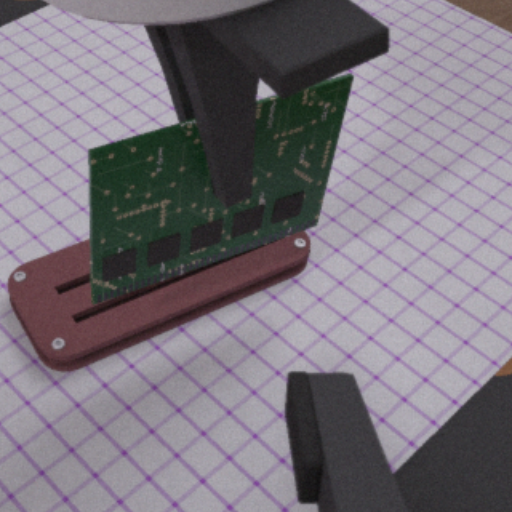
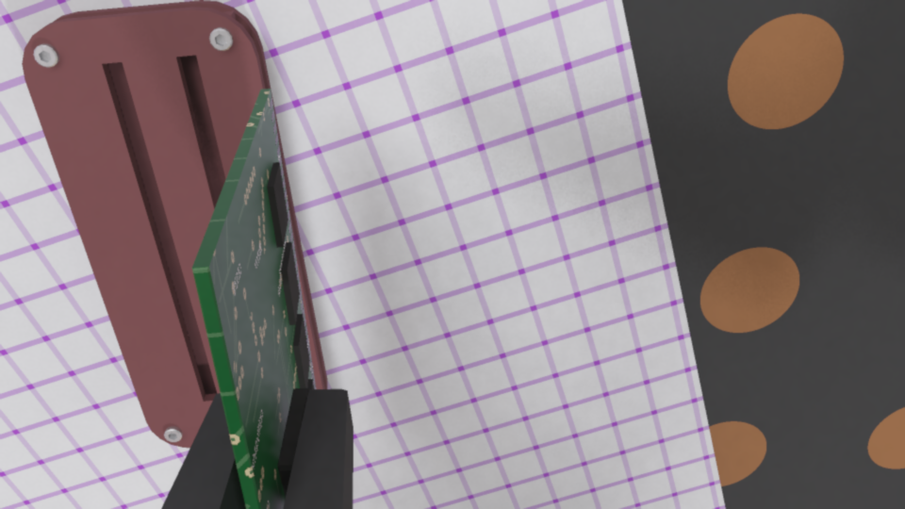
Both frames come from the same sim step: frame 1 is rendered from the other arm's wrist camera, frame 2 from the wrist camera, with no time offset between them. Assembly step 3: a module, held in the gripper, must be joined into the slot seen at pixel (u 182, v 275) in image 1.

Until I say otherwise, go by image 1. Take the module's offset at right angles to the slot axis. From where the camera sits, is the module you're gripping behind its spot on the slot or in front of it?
In front
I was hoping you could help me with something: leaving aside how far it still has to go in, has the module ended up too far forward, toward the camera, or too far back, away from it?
forward
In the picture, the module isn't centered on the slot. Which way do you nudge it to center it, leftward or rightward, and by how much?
Leftward, 8.2 mm
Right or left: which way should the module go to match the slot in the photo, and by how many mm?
Left, 8.2 mm
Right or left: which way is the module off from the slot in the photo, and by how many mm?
Right, 8.2 mm
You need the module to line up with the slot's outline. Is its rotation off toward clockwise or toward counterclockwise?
It's off toward clockwise.
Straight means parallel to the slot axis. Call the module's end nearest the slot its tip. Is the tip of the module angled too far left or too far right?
Too far left
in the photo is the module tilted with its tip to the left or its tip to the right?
left
